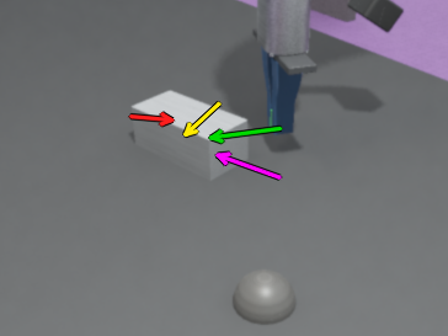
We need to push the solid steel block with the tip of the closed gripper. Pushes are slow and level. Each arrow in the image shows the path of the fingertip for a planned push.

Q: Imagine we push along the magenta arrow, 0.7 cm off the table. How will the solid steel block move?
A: It slides along with almost no turn.
